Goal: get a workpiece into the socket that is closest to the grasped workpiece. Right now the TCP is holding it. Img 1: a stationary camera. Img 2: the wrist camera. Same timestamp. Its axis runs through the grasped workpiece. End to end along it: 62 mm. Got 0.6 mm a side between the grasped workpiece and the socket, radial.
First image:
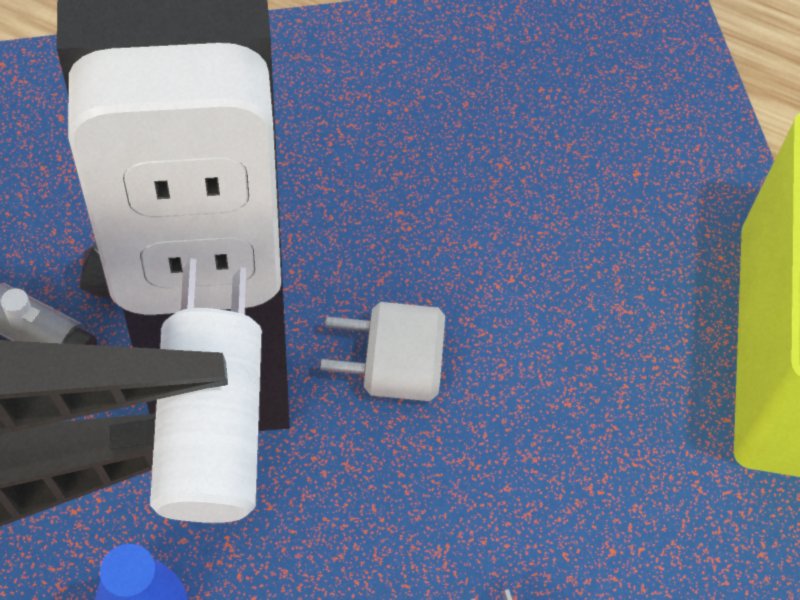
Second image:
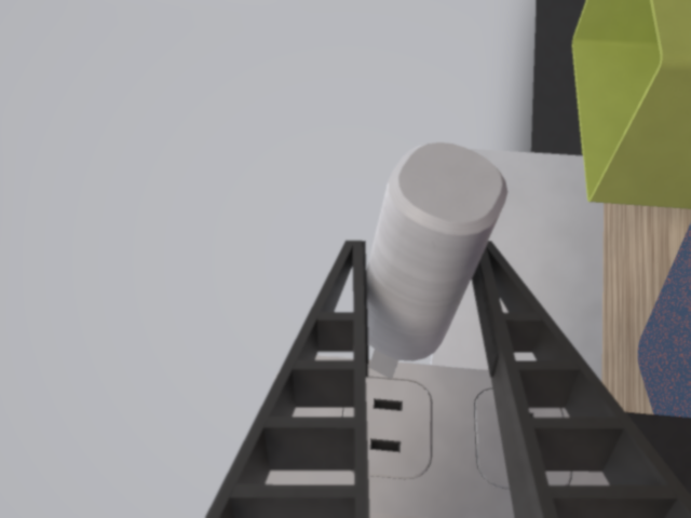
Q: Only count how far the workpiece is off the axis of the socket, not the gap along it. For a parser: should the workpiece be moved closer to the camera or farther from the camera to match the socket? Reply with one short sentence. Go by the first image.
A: It should be moved farther from the camera.
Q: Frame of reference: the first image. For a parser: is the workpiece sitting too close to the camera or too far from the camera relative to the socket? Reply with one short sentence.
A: It is too close to the camera.
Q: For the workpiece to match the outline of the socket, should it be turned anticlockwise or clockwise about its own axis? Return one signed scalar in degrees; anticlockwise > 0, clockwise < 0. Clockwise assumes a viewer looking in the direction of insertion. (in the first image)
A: +21.2
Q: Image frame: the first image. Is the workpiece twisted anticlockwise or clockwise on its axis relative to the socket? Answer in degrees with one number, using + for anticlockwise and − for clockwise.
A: -21.2
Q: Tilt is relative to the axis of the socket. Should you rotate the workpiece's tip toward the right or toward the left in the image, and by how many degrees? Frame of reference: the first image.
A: Toward the left, 5.2°
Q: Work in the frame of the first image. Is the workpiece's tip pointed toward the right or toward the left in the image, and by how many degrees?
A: Toward the right, 5.2°
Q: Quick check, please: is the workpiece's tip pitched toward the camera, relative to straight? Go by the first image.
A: Yes
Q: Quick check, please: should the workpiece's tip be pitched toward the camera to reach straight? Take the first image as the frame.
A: No
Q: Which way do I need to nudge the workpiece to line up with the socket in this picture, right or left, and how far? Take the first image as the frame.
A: Left, 5.9 mm
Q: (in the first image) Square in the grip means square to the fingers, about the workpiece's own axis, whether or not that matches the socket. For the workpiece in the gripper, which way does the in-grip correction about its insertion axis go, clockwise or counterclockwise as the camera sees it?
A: counterclockwise
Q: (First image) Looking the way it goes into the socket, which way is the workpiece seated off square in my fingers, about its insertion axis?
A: Clockwise
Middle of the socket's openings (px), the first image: (187, 188)
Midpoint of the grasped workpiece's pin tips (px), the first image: (214, 267)
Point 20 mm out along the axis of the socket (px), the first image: (190, 254)
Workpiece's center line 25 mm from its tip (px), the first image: (210, 362)
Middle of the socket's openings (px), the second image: (386, 424)
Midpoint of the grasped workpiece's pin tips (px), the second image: (391, 353)
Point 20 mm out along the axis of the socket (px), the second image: (390, 382)
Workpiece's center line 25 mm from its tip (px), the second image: (411, 296)
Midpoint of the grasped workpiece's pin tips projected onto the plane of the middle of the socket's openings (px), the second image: (386, 406)
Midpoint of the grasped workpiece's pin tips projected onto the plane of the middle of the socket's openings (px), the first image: (210, 185)
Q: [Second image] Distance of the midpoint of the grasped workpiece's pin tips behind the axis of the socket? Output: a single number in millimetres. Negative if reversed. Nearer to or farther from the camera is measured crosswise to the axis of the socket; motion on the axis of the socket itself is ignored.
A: +5.9
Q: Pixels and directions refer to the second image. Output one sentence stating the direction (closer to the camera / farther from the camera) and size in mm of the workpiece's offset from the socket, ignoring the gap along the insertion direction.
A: The workpiece is 5.9 mm farther from the camera.
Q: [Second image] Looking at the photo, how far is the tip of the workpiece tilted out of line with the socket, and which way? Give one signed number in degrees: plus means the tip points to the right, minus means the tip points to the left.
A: -7.2°
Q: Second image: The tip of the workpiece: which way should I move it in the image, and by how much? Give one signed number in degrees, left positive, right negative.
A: -7.2°
